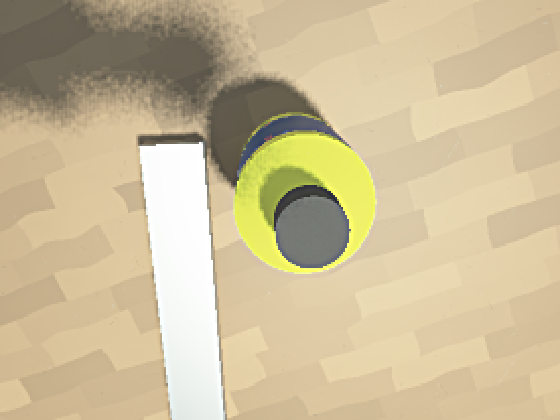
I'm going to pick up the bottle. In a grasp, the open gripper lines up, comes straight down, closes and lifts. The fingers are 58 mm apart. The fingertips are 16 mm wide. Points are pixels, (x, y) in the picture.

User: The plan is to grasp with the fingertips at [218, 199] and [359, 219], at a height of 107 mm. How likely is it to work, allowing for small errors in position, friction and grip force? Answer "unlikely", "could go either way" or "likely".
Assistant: likely
